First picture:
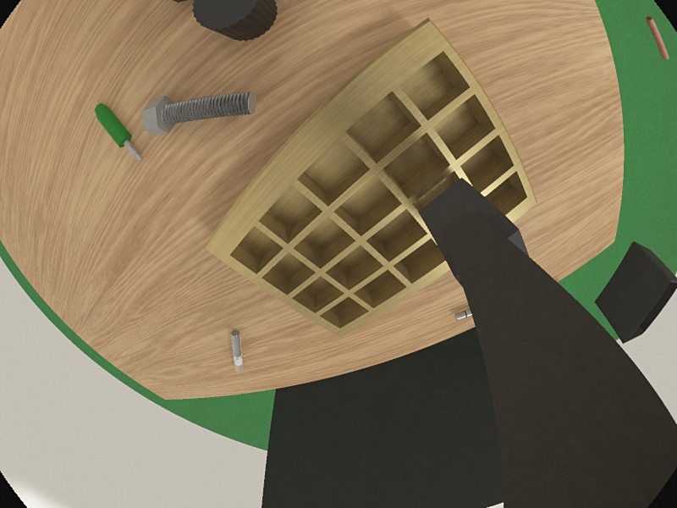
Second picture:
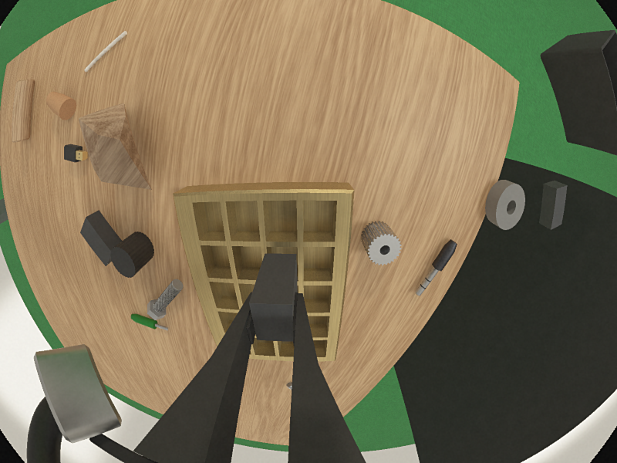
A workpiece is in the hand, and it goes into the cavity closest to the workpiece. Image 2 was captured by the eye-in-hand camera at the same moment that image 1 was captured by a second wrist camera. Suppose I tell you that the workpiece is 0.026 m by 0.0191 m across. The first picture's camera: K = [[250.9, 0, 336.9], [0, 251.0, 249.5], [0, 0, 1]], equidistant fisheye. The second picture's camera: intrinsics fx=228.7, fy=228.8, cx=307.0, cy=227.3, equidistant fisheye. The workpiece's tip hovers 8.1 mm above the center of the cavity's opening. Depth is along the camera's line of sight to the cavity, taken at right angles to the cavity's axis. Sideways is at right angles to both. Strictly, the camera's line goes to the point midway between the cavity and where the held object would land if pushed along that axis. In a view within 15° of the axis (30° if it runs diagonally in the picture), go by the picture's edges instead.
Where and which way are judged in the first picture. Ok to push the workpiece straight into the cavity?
Yes. It's lined up and straight, so slide it straight in.

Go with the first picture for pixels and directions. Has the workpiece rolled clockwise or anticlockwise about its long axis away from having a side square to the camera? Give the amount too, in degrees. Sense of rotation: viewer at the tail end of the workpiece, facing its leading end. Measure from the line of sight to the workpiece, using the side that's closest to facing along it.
clockwise, 3.9°
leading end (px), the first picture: [450, 208]
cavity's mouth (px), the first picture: [443, 201]
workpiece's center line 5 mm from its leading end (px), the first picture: [454, 213]
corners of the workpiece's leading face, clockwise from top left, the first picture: [417, 211], [461, 177], [479, 206], [438, 237]
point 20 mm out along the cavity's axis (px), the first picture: [459, 220]
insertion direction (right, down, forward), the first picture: [0.00, -0.57, 0.82]
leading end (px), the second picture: [281, 271]
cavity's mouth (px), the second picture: [282, 264]
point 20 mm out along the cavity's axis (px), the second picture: [279, 283]
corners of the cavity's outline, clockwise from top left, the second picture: [266, 246], [297, 247], [298, 281], [269, 280]
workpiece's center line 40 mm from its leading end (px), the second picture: [274, 317]
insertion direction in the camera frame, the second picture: [0.01, -0.39, 0.92]
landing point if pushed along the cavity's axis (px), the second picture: [283, 264]
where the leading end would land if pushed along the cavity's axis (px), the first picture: [444, 201]

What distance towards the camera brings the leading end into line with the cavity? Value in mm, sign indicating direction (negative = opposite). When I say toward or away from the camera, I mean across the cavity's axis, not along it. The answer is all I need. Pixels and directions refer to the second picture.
-0.1
